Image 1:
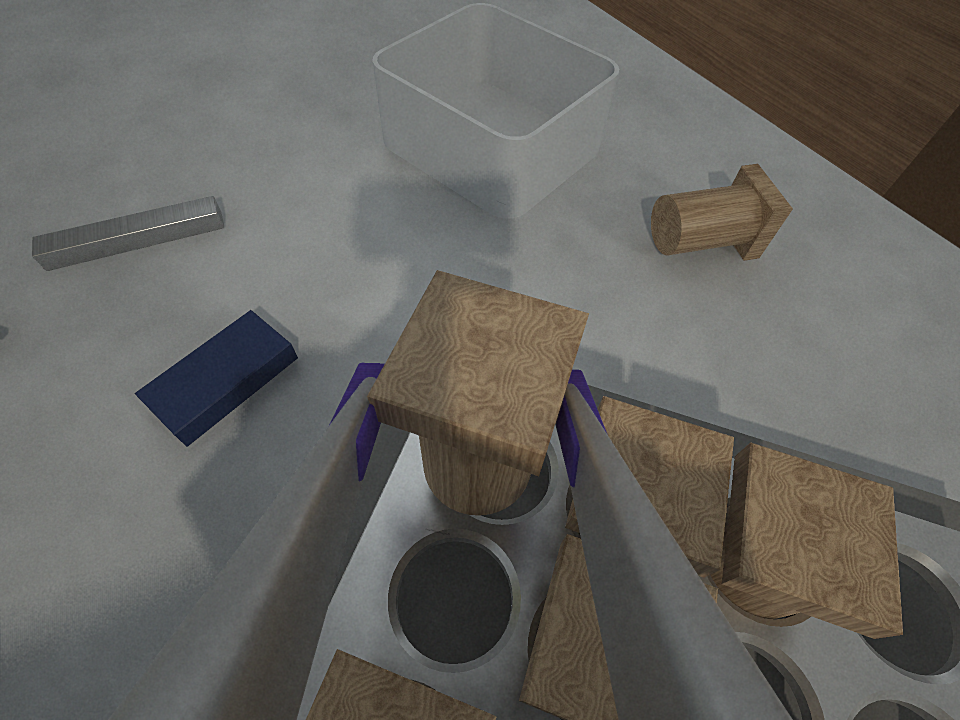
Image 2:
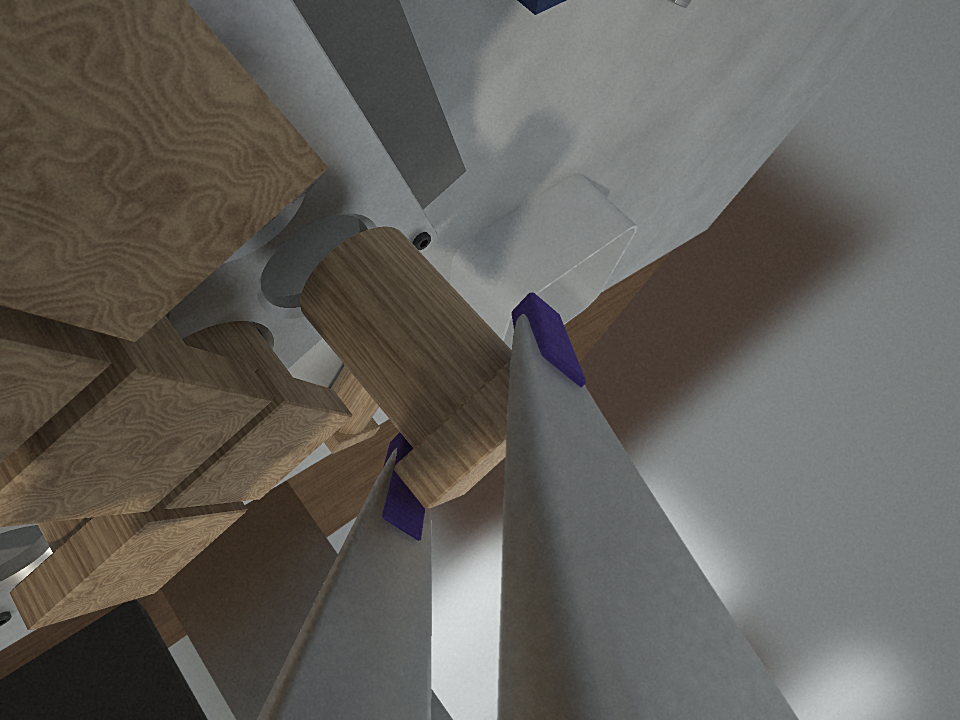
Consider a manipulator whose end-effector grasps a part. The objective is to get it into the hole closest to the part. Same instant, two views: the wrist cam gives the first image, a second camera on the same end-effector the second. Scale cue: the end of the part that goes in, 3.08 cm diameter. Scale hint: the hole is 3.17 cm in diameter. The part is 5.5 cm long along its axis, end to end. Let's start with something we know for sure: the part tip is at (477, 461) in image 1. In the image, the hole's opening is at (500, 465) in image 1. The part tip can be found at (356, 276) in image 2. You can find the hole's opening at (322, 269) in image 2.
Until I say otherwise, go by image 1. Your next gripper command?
Move the part 0.0069 m right and 0.0042 m to the far side. Then guide it straight in.
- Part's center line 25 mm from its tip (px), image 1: (480, 420)
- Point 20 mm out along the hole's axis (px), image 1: (505, 439)
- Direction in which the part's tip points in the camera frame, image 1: [-0.03, 0.56, 0.83]
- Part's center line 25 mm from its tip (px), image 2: (421, 350)
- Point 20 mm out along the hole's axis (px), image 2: (368, 323)
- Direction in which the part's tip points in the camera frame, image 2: [-0.65, -0.72, 0.23]
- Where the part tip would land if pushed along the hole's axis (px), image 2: (329, 245)
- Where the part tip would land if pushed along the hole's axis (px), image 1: (476, 475)
